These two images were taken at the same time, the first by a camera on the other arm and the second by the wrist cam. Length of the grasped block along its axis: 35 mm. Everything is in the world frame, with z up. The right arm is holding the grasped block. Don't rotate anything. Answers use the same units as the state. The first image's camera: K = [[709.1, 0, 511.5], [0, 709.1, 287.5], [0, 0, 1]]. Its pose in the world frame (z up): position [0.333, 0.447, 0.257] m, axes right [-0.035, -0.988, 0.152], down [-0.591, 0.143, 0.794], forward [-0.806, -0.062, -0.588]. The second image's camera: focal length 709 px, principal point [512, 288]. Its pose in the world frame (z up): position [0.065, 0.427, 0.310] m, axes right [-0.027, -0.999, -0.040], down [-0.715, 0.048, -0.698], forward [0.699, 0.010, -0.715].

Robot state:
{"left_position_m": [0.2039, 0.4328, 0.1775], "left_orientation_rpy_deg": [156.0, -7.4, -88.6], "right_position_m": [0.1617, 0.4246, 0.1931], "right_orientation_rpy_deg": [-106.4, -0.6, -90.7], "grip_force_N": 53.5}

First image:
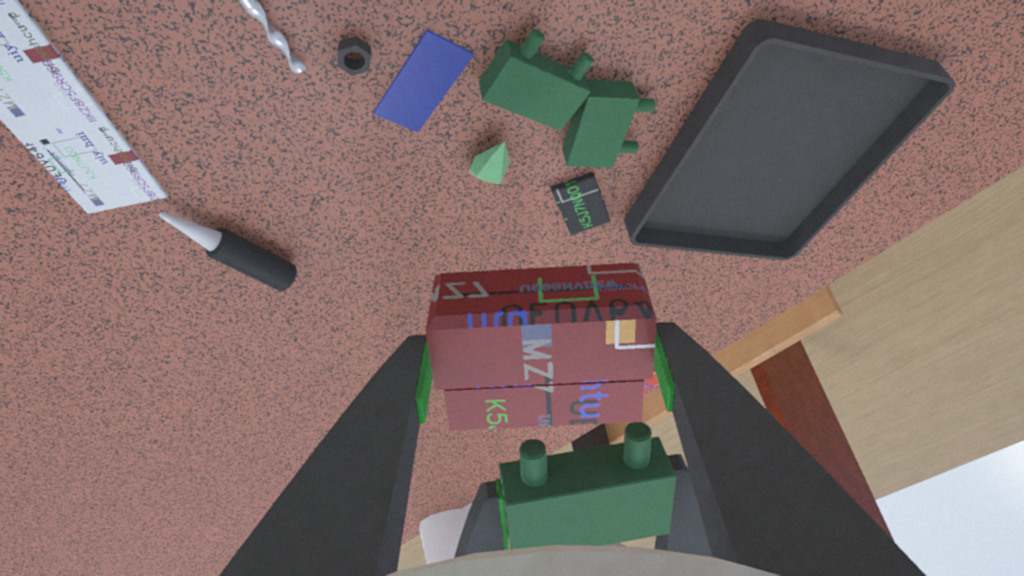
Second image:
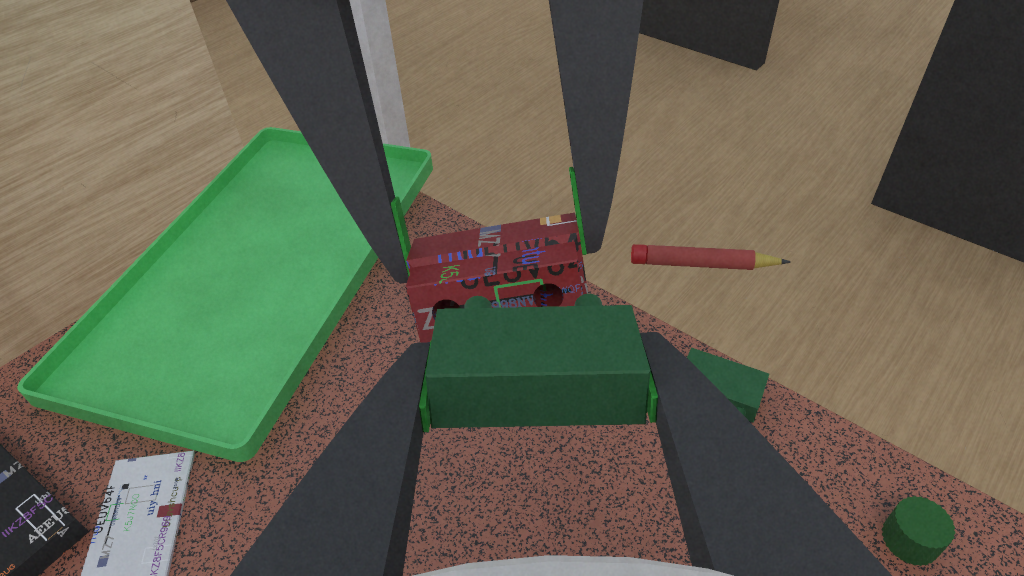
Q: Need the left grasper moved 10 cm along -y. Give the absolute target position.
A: [0.2039, 0.3328, 0.1775]

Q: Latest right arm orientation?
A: [-106.4, -0.6, -90.7]

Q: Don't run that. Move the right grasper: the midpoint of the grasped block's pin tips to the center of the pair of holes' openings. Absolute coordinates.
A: [0.1693, 0.4332, 0.1857]
